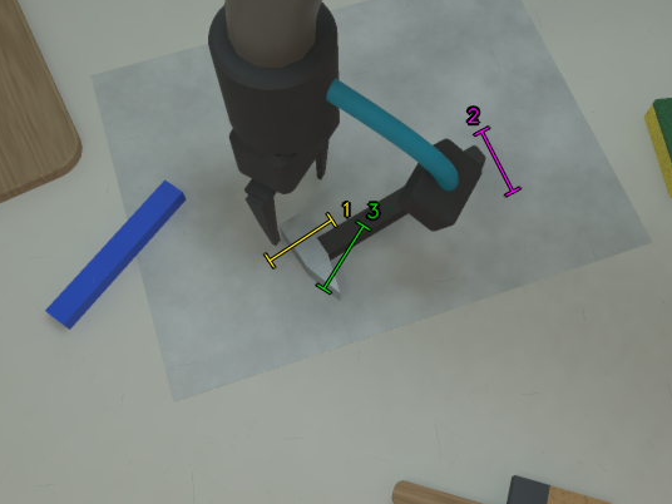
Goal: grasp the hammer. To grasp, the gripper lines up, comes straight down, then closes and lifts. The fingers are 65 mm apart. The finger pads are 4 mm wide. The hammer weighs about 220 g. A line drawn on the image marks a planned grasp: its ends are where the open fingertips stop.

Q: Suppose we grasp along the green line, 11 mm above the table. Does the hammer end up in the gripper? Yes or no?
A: No
